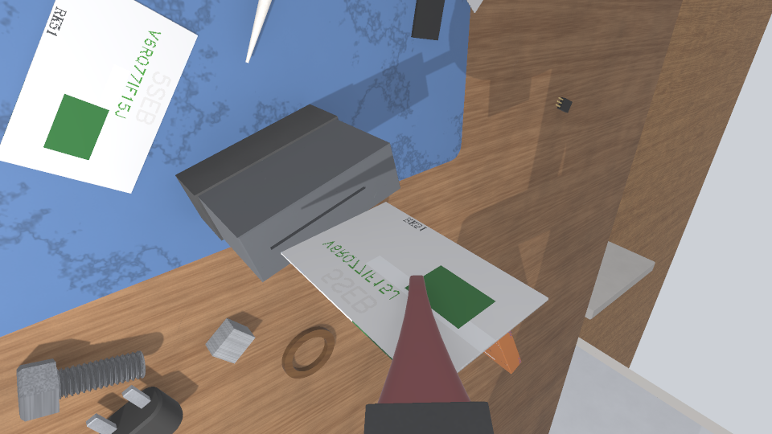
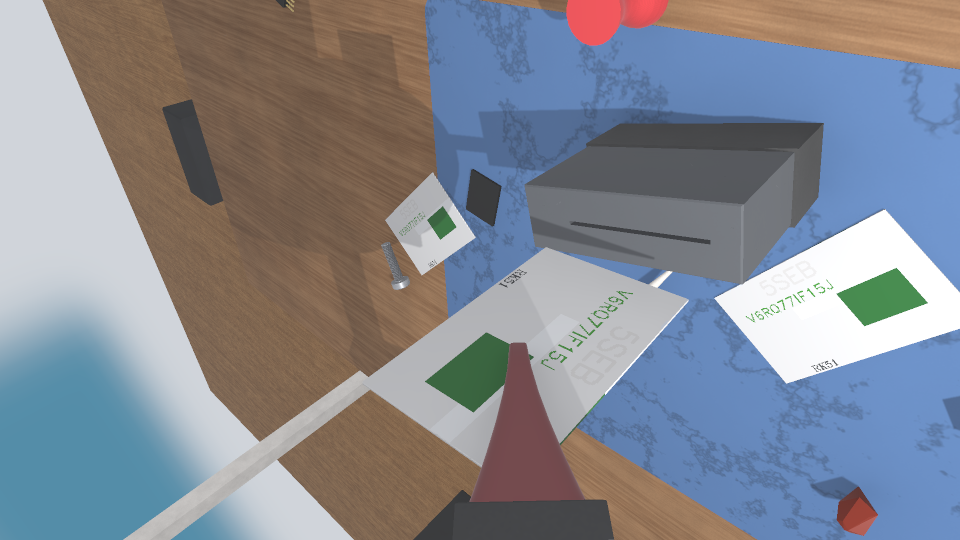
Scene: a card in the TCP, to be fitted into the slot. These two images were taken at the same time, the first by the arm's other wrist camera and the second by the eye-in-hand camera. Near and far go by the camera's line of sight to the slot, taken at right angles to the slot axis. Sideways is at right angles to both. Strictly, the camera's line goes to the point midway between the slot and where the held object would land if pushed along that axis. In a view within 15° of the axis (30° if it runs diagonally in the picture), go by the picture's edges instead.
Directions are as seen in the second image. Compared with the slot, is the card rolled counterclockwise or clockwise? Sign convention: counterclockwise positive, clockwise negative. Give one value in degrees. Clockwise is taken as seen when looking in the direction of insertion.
-10.1
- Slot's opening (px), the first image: (320, 216)
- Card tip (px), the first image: (336, 226)
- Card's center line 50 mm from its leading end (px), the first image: (414, 283)
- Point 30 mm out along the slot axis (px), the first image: (358, 243)
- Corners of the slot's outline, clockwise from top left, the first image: (271, 246), (364, 186), (364, 188), (272, 249)
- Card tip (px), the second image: (611, 271)
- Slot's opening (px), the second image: (633, 231)
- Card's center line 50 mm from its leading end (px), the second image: (520, 352)
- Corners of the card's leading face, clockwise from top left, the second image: (549, 247), (684, 297), (684, 299), (549, 250)
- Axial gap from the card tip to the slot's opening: 19.5 mm
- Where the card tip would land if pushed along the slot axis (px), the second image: (639, 247)
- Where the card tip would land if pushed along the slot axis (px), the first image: (313, 208)
